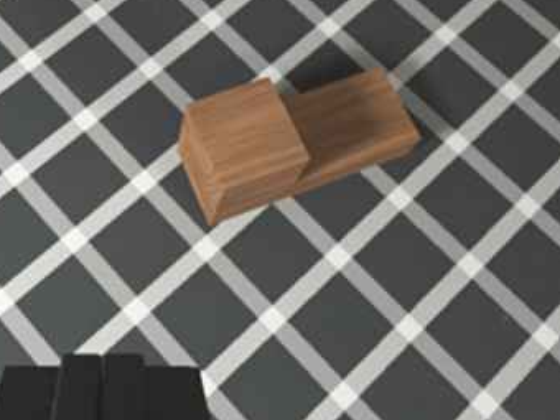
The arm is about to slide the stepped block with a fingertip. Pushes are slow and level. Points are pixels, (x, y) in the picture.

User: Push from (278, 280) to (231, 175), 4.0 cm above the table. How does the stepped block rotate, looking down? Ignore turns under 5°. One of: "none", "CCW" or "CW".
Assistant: CW
